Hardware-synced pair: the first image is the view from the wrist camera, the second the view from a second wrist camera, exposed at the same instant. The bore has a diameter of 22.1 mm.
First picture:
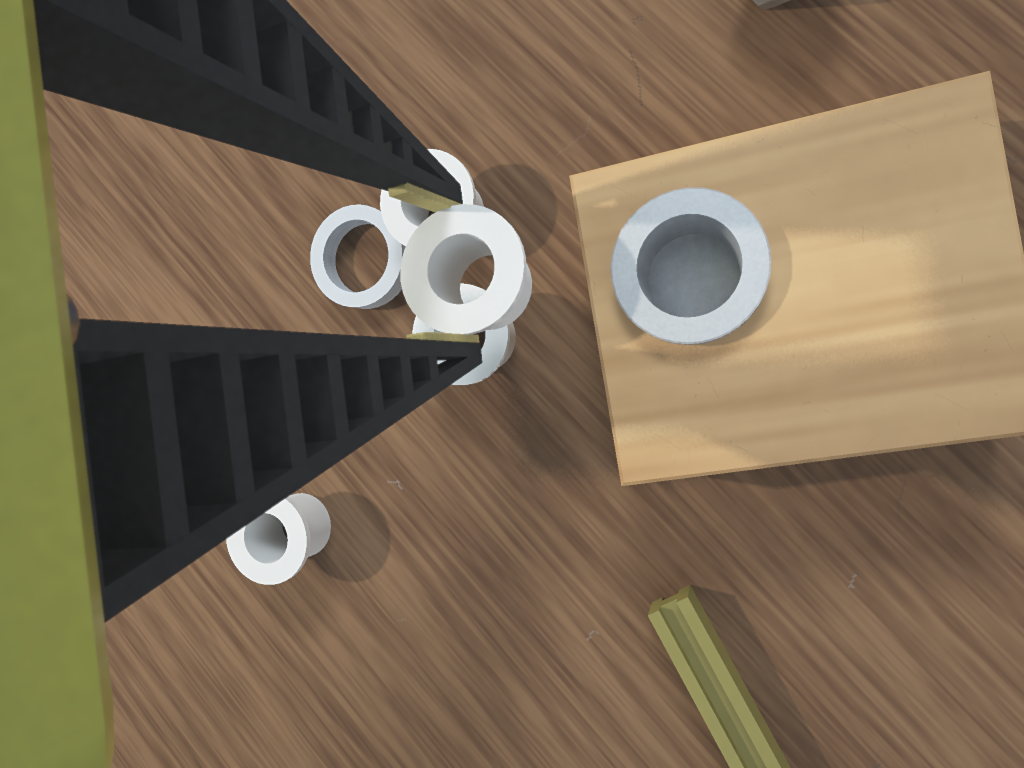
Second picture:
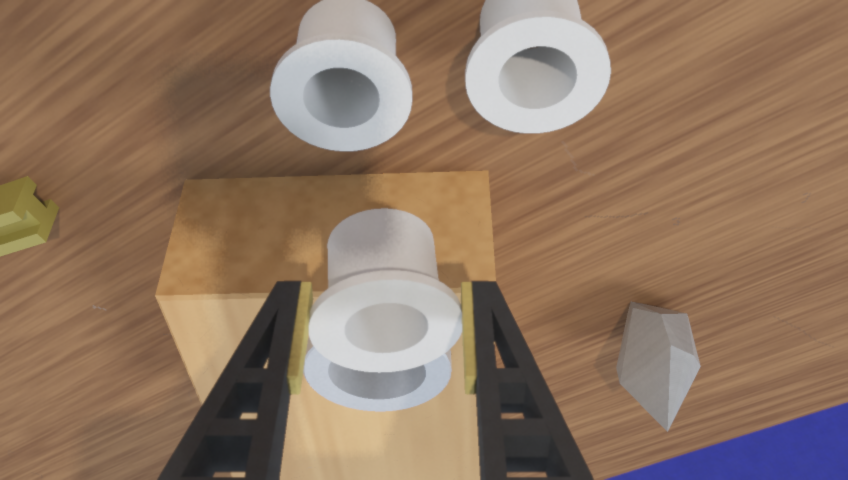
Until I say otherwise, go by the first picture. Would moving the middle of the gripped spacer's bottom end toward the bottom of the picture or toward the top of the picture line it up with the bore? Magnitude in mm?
Up, 3 mm

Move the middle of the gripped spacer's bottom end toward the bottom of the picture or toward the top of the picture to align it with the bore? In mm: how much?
Up, 3 mm
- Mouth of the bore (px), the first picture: (688, 265)
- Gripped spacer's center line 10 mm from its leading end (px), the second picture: (383, 286)
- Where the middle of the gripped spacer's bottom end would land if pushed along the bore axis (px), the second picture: (381, 241)
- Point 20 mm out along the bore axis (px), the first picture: (682, 251)

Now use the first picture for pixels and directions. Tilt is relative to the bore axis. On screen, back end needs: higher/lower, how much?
Lower, 5°

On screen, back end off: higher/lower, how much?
Higher, 5°
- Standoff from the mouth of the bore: 1 mm
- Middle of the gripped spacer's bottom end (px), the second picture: (380, 245)
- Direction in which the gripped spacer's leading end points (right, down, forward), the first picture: [0.28, 0.06, 0.96]
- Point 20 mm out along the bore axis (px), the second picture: (373, 453)
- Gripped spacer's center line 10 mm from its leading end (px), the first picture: (475, 278)
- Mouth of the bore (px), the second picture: (377, 373)
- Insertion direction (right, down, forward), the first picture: [0.28, -0.02, 0.96]
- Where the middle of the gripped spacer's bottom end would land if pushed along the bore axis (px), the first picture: (491, 287)

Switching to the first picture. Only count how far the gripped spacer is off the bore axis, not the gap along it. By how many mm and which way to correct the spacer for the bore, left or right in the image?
44 mm right
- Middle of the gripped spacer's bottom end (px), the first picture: (490, 286)
